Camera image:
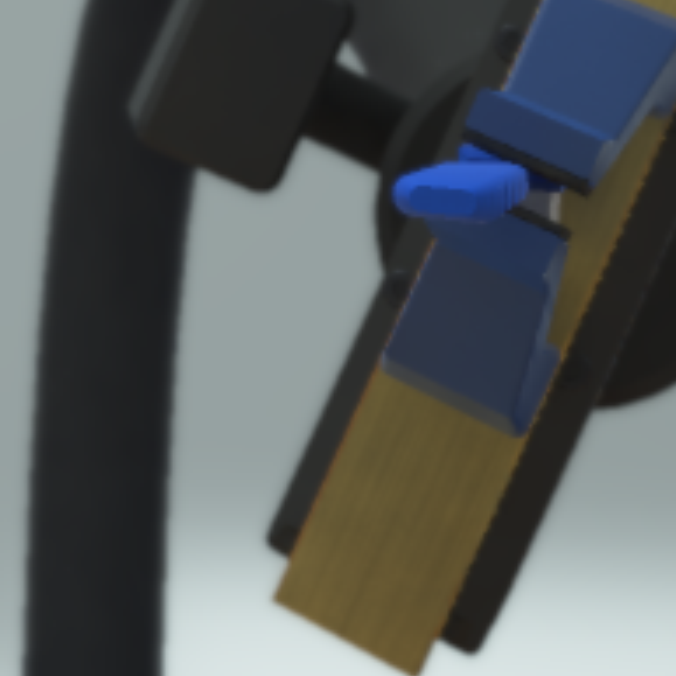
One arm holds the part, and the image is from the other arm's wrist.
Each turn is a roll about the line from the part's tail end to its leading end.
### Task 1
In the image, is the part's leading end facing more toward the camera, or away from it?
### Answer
toward
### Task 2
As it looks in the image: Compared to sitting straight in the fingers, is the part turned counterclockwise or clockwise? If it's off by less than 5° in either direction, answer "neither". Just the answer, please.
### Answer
counterclockwise
